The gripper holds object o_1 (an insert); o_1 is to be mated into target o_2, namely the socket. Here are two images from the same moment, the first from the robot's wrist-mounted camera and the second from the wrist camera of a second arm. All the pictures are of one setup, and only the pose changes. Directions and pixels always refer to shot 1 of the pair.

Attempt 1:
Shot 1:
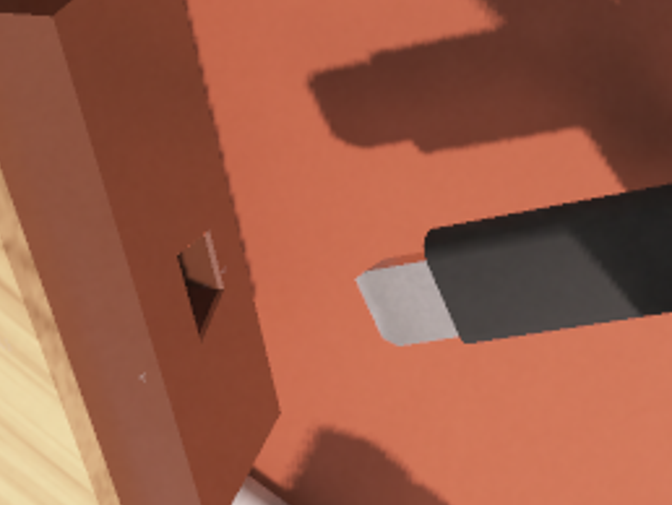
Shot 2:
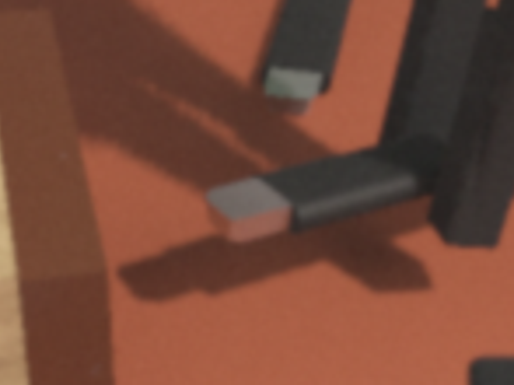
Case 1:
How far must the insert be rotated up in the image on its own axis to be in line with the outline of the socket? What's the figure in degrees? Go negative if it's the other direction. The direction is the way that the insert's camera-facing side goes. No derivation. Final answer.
-6
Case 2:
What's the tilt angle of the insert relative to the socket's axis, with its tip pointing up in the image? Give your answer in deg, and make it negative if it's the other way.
-14
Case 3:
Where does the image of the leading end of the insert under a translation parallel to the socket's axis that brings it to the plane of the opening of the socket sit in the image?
[219, 282]

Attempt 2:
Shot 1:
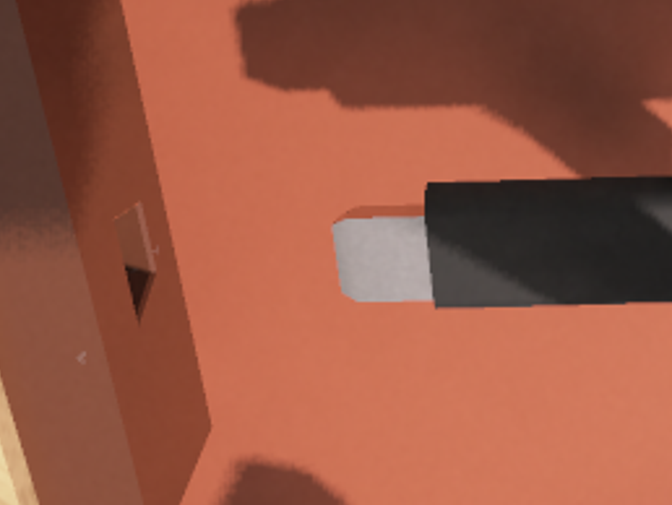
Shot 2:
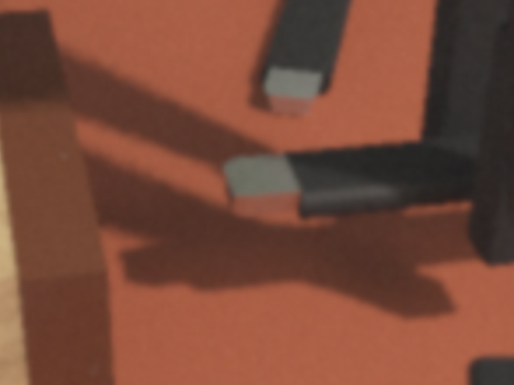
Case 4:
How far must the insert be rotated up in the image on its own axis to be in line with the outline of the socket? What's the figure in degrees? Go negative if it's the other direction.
0
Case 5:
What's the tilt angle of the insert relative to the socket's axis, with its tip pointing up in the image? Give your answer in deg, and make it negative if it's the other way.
0
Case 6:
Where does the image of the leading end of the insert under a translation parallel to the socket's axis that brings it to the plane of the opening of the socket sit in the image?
[137, 254]

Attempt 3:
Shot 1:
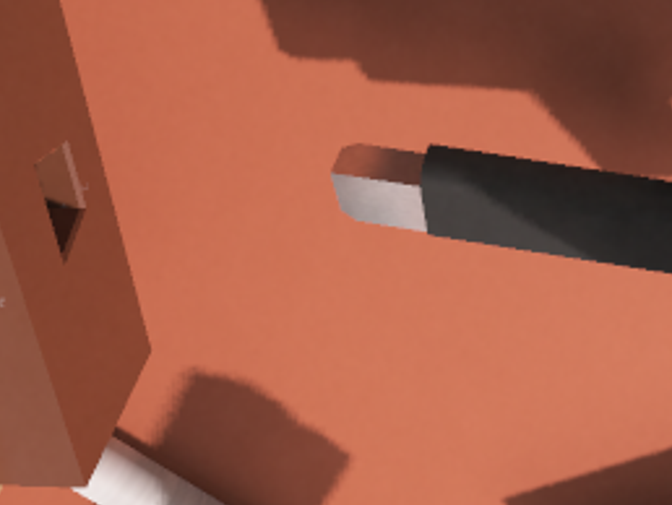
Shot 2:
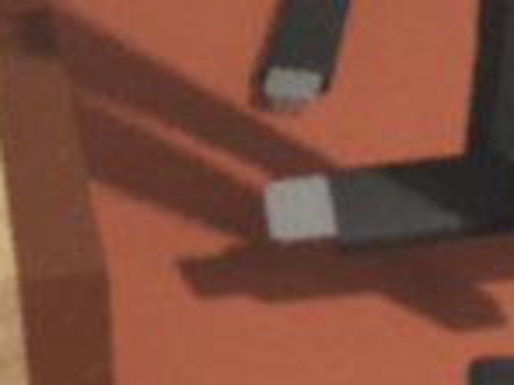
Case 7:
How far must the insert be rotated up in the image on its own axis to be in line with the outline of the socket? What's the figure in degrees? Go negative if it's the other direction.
23
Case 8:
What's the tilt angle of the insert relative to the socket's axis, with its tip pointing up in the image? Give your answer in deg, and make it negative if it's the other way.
7
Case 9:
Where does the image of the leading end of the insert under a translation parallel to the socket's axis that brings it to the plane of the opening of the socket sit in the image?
[86, 169]

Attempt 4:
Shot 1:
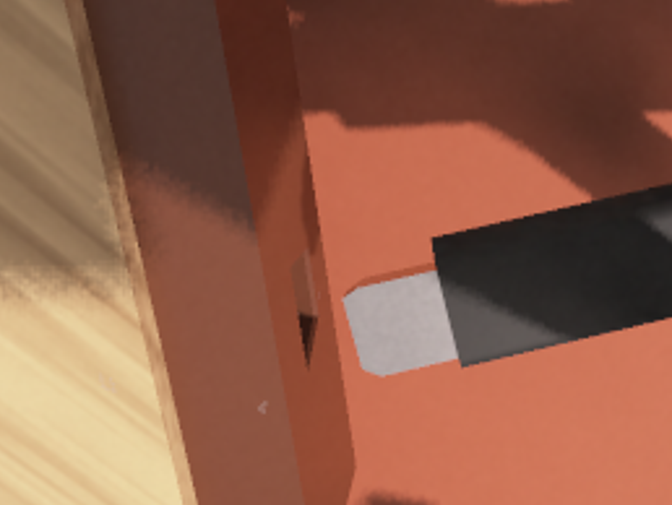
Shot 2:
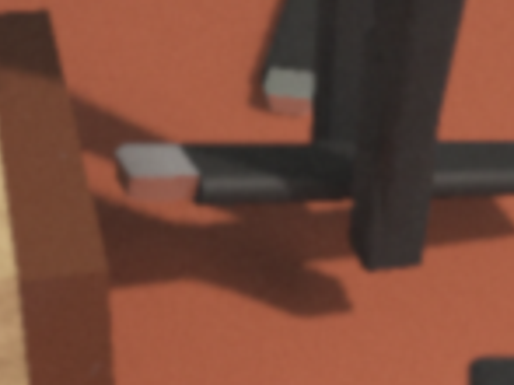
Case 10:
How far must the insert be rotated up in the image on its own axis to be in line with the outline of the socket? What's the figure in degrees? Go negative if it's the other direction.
-6
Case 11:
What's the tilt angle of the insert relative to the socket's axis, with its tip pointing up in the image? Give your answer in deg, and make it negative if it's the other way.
-11
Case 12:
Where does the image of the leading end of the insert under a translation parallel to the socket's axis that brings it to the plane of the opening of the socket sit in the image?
[296, 326]

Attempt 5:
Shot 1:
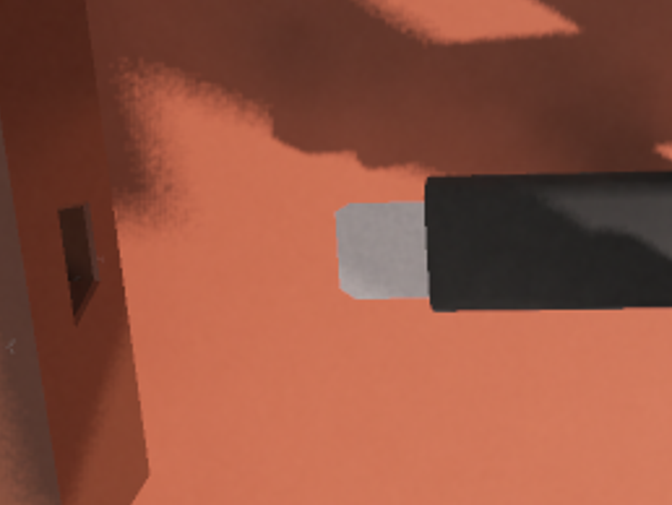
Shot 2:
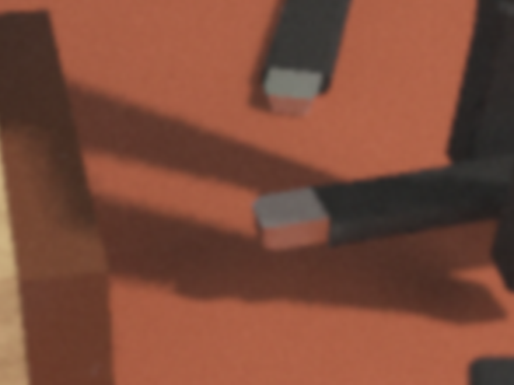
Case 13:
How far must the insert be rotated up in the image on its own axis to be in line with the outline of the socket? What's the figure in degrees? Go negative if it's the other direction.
-8
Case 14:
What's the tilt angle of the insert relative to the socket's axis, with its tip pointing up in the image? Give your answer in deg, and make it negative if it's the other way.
0
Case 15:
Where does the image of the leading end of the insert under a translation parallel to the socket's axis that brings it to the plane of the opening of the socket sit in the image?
[105, 252]

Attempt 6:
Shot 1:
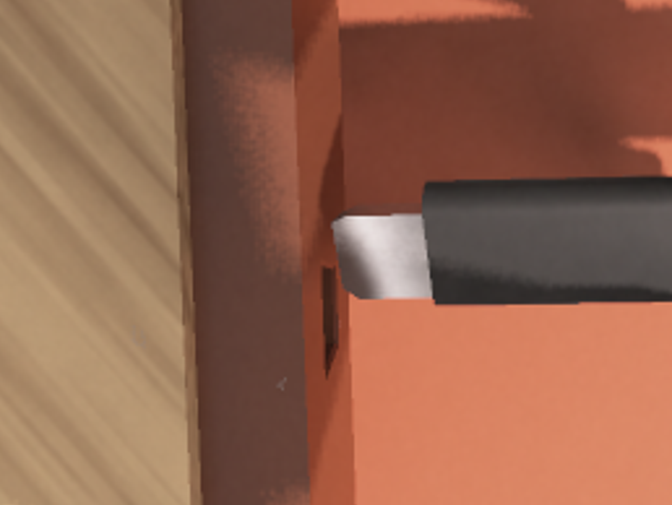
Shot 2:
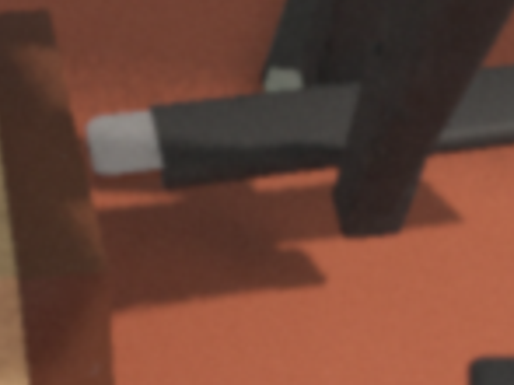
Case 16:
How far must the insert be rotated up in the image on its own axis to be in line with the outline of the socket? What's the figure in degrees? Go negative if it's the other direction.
23
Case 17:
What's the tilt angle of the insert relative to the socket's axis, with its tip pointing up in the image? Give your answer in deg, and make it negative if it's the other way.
0
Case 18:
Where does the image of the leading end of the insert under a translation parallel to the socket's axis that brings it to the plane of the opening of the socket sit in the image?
[320, 246]
